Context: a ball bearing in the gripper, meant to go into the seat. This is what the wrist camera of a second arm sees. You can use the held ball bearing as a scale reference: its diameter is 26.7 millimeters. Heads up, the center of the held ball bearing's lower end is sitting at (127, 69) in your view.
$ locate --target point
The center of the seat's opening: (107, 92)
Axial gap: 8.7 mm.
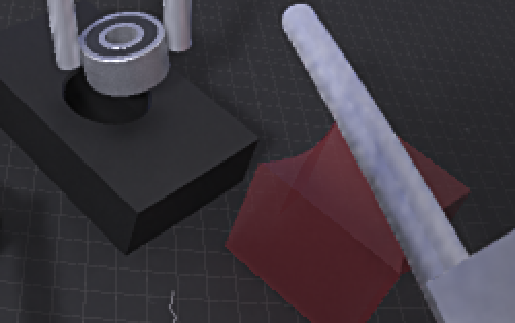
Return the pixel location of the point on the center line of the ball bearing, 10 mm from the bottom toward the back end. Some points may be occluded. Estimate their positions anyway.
(122, 43)
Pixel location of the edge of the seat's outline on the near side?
(101, 121)
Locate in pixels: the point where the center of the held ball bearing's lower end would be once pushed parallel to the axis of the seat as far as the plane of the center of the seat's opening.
(123, 89)
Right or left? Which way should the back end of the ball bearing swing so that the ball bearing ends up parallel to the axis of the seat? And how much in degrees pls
Right, 18°
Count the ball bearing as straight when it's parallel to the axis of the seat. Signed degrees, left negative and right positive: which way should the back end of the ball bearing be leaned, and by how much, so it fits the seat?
+18°
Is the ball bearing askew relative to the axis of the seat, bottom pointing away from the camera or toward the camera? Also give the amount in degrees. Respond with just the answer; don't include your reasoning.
Toward, 1°
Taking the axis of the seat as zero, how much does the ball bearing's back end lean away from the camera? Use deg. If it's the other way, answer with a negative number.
1
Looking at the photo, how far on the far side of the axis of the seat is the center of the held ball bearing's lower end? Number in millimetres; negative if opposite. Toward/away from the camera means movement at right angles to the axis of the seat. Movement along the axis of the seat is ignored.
3
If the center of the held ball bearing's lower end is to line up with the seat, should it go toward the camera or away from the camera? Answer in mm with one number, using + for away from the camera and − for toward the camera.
-3
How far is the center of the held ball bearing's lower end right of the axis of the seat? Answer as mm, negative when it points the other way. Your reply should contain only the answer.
5
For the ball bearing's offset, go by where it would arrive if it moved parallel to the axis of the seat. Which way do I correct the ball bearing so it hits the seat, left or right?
left
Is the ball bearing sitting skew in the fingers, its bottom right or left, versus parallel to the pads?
Right
